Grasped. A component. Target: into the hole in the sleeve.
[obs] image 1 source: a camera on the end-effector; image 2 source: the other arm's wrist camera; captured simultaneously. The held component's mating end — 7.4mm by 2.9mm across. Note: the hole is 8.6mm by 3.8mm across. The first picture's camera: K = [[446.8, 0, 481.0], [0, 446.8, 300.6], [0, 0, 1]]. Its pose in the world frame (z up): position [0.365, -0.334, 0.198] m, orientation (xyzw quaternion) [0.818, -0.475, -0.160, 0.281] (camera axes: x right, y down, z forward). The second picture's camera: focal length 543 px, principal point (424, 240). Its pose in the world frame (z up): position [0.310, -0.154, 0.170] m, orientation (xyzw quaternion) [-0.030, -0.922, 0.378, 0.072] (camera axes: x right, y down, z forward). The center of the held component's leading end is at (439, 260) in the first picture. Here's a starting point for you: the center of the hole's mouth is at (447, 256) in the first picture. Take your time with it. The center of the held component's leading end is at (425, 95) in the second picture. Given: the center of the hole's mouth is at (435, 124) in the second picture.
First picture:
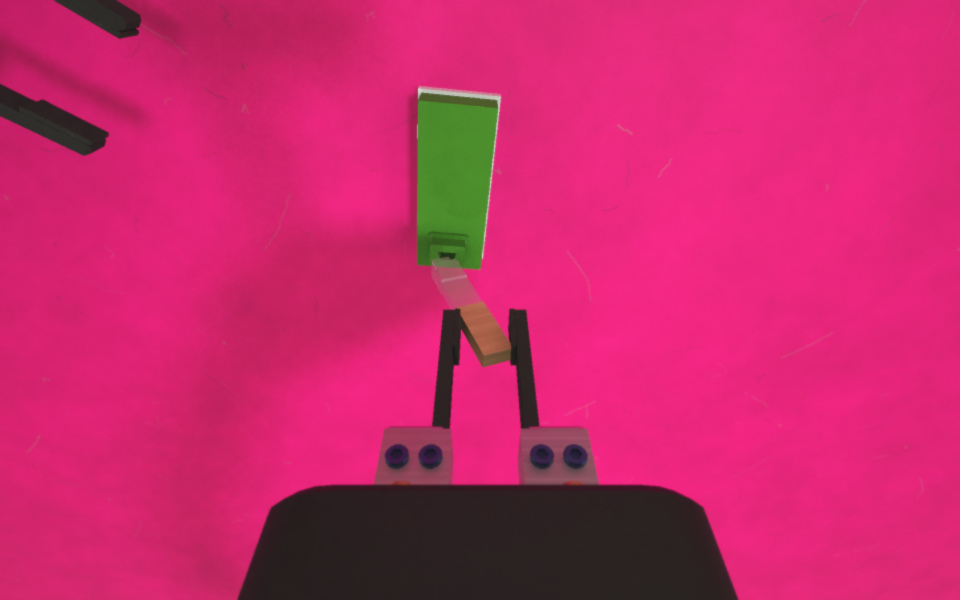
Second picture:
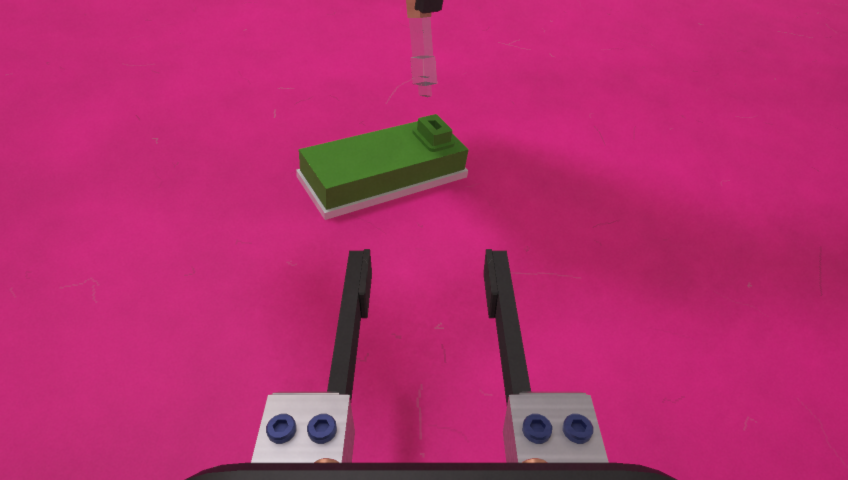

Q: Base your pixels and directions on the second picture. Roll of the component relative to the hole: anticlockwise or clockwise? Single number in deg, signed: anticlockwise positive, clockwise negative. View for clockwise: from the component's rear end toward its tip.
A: +1

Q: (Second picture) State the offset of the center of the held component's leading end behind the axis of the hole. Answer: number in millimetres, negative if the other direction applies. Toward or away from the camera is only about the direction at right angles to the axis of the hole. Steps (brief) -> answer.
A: The second picture: tip at (425, 95), hole at (435, 124)
The first picture: tip at (439, 260), hole at (447, 256)
Let g be the gap along the axis, d the offset away from the second picture's camera, and s the offset to the right in the second picture
s ≈ -6.1 mm
In the second picture it looks 11.8 mm out along the axis: 0.84 g + 0.54 d + 0.01 s = 11.8
In the first picture it looks -2.7 mm across the axis (right is positive): 0.84 d - 0.54 s = -2.7
Solving: g = 18.7 mm, d = -7.1 mm
Final answer: -7.1

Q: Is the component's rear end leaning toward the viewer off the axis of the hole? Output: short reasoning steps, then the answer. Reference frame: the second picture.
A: If it were straight, the component would be seen about 60° from end-on
It's seen about 80° from end-on
Its rear end leans 80 - 60 = 20° away from the viewer, so its tip points toward the viewer
Final answer: no
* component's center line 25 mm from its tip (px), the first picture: (461, 297)
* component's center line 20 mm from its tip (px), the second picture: (422, 49)
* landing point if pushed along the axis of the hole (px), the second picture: (421, 130)
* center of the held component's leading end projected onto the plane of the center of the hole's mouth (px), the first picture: (442, 238)

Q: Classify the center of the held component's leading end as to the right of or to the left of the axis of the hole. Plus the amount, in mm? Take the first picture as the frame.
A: 2.8 mm left

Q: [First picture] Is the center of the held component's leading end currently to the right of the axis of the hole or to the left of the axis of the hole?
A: left
